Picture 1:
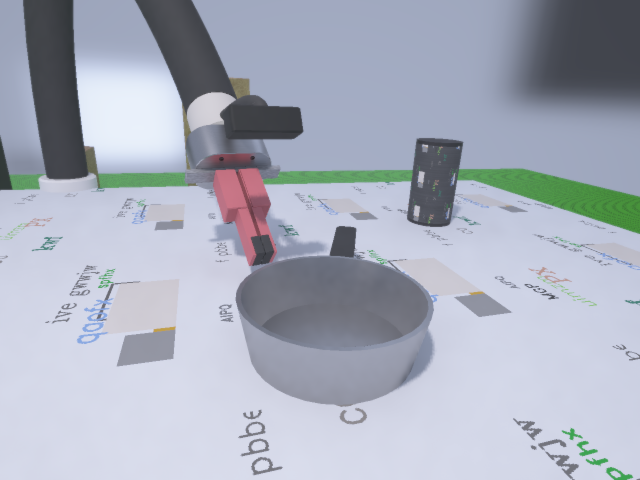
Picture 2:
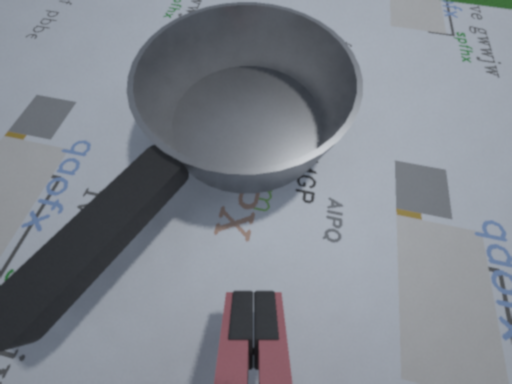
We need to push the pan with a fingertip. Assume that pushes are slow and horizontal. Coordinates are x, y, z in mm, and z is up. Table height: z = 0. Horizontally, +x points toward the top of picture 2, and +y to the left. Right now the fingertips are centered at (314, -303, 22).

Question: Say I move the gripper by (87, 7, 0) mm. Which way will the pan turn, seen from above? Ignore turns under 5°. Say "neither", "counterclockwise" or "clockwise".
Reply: neither

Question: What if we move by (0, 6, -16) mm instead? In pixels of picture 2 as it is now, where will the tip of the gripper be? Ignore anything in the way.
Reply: (242, 303)

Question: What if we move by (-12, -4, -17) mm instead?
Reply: (260, 330)

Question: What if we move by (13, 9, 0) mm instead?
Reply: (234, 277)
